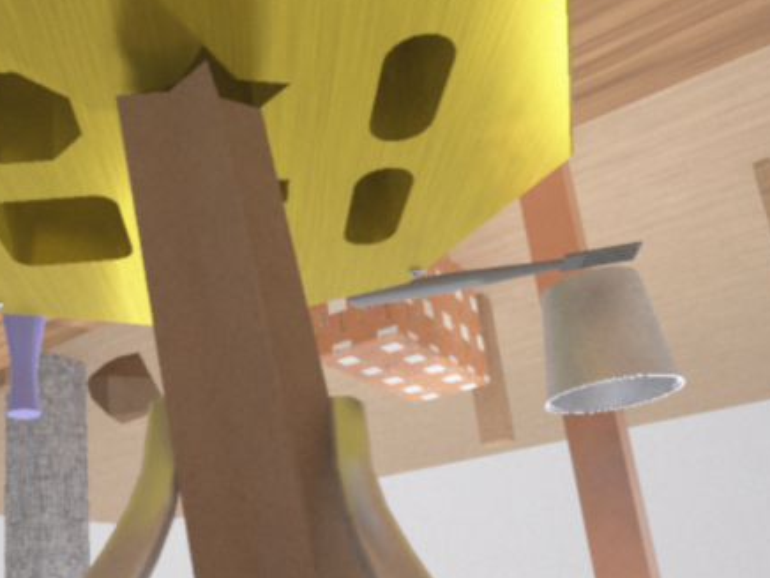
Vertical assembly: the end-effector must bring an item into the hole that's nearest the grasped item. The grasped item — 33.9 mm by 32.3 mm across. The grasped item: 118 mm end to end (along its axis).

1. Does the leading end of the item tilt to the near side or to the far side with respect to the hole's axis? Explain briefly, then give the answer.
Leading end at (184, 119)
50 mm back along its center line: (223, 314)
If it were straight, that would be at (198, 322)
The difference has a component of 4.8 px to the near side
At about 1.87 px/mm, that's 4.8 / 1.87 = 2.6 mm
Its tail end leans asin(2.6 / 50) = 3° that way, so its leading end points to the far side
Answer: Far side

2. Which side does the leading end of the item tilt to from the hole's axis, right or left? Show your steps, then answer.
Leading end at (184, 119)
50 mm back along its center line: (223, 314)
If it were straight, that would be at (198, 322)
The difference has a component of 25.1 px right
At about 4.78 px/mm, that's 25.1 / 4.78 = 5.3 mm
Its tail end leans asin(5.3 / 50) = 6° that way, so its leading end points left
Answer: Left

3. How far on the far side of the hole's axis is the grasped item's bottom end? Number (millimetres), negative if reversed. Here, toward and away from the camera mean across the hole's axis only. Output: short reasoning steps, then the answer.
Leading end at (184, 119), hole at (209, 107)
Gap along the axis ≈ 5.2 mm
Pushed straight in, it lands at (183, 100)
Its miss has a component of 8.1 px to the near side
Scale that way ≈ 2.86 px/mm
Offset = 8.1 / 2.86 = 2.8 mm
Answer: -2.8

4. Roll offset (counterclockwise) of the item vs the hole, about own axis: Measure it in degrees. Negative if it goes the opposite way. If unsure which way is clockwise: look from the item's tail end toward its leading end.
-20
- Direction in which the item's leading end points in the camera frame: [-0.19, -0.93, 0.31]
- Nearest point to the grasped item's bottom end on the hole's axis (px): (210, 126)
